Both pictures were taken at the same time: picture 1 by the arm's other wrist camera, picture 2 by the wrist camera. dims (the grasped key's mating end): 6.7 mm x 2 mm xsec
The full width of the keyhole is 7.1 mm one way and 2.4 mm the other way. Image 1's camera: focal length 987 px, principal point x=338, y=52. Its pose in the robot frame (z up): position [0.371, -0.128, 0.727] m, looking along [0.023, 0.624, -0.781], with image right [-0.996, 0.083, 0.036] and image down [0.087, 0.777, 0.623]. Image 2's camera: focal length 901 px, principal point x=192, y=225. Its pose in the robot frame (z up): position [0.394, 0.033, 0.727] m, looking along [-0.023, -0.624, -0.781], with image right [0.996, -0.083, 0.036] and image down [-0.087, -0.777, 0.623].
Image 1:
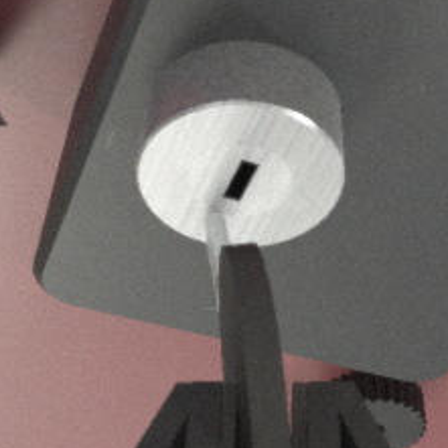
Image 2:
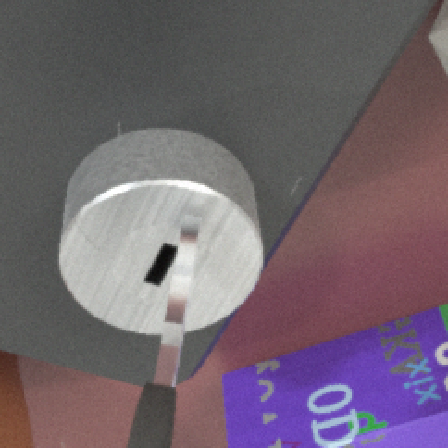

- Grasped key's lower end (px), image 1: x=213, y=227
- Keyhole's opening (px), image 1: x=240, y=180
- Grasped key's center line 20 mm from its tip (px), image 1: x=231, y=308
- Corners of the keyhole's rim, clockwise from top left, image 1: x=241, y=159, x=259, y=164, x=239, y=201, x=222, y=196
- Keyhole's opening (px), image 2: x=161, y=264
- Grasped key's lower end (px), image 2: x=193, y=220
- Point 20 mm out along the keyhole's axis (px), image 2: x=163, y=385
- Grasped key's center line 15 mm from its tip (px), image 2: x=172, y=335
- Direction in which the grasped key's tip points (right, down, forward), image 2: [0.15, -0.86, 0.48]
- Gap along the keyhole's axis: 0.7 mm
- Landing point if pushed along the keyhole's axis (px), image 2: x=193, y=216
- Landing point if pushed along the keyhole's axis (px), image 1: x=213, y=223
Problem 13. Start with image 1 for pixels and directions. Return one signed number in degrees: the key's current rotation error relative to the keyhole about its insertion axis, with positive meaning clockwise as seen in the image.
-21
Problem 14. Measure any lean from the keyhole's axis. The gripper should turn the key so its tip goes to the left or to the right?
So the tip goes to the right.
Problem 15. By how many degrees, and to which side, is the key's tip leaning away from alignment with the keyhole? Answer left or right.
8 degrees, left
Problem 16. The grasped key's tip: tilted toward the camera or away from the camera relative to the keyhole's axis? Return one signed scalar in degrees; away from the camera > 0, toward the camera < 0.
+23
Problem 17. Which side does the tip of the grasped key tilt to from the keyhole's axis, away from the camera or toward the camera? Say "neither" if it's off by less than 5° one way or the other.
Away
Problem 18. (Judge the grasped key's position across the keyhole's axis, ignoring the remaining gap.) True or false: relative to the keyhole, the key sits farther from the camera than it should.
True
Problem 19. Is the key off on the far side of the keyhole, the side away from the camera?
Yes
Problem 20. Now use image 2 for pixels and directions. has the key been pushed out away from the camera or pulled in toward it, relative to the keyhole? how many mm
pulled in toward the camera, 7.5 mm
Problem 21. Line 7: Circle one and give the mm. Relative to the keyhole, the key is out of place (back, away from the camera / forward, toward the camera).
Forward, toward the camera, 7.5 mm
